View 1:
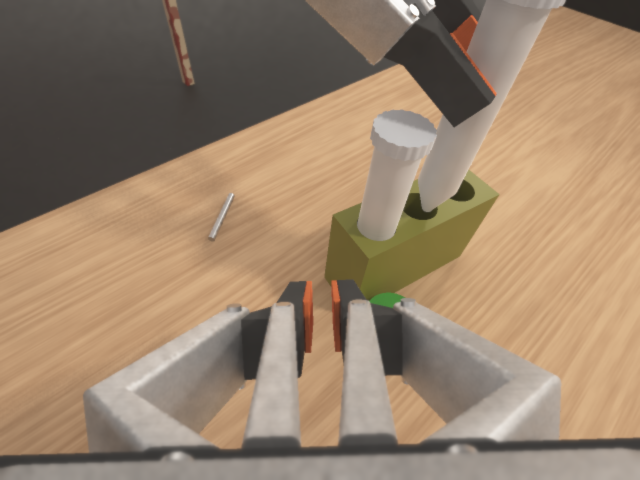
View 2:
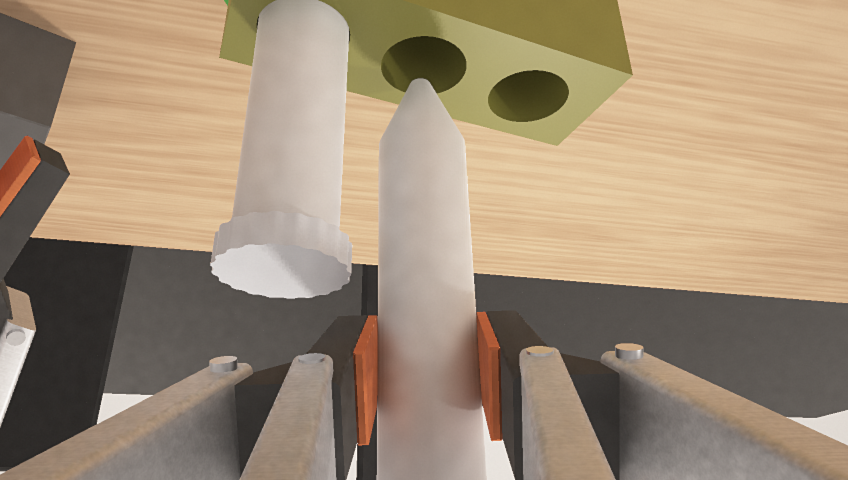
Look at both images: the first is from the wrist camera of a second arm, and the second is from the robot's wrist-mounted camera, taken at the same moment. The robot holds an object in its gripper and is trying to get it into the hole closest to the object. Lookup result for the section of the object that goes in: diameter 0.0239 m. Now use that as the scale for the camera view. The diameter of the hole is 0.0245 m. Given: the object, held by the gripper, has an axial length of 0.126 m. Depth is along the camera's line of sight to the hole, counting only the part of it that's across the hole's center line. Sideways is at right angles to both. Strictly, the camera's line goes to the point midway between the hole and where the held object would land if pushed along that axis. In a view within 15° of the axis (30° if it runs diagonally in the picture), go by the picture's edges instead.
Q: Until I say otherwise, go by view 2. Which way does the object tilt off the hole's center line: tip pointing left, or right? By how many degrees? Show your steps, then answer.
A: Tip at [420, 85]
50 mm back along its center line: [424, 239]
If it were straight, that would be at [422, 238]
The difference has a component of 1.9 px right
At about 3.89 px/mm, that's 1.9 / 3.89 = 0.5 mm
Its rear end leans asin(0.5 / 50) = 1° that way, so its tip points left
So: left, 1°
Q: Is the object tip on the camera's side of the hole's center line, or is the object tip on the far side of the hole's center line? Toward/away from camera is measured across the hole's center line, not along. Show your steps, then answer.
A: View 2: tip at [420, 85], hole at [423, 67]
View 1: tip at [426, 208], hole at [418, 206]
Let g be the gap along the axis, d the offset away from view 2's camera, and s the offset to the right in view 2
s ≈ -1.1 mm
In view 2 it looks 5.0 mm out along the axis: 0.75 g + 0.66 d = 5.0
In view 1 it looks 5.0 mm across the axis (right is positive): 0.99 d + 0.16 s = 5.0
Solving: g = 2.1 mm, d = 5.2 mm
So: far side
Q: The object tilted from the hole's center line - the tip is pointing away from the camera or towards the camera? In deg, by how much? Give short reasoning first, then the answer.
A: If it were straight, the object would be seen about 50° from end-on
It's seen about 50° from end-on
Its rear end leans 50 - 50 = 0°
So: 0°
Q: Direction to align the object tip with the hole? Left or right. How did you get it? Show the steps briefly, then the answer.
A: Tip at [420, 85], hole at [423, 67]
Gap along the axis ≈ 2.0 mm
Pushed straight in, it lands at [420, 79]
Its miss has a component of 3.9 px left
Scale that way ≈ 3.46 px/mm
Offset = 3.9 / 3.46 = 1.1 mm
So: right
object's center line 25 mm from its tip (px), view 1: [439, 179]
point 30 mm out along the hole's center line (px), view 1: [433, 170]
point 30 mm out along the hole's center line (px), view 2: [425, 155]
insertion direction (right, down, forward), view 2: [-0.02, -0.89, 0.45]
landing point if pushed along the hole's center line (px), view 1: [425, 210]
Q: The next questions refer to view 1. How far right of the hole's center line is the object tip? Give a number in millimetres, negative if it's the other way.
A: 5.0
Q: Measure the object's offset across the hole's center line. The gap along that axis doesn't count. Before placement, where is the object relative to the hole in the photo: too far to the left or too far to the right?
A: It's too far to the right.
